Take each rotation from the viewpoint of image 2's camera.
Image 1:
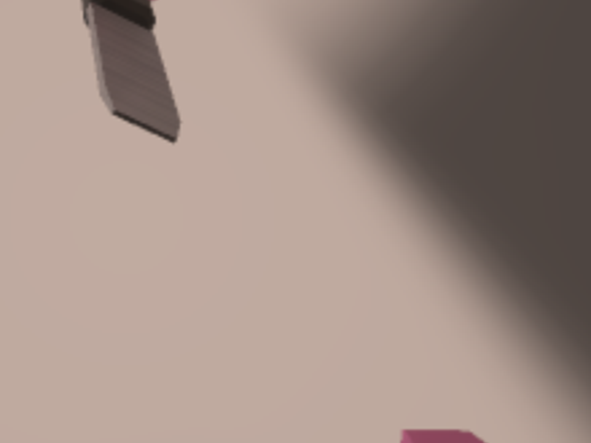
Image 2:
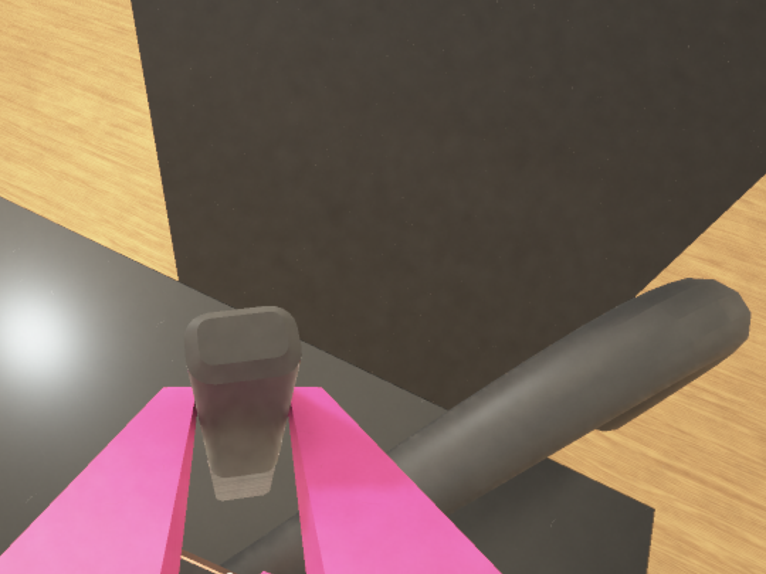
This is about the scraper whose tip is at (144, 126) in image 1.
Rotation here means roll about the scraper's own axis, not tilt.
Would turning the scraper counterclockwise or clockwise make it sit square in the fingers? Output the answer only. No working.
Clockwise
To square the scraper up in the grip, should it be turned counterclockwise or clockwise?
Clockwise
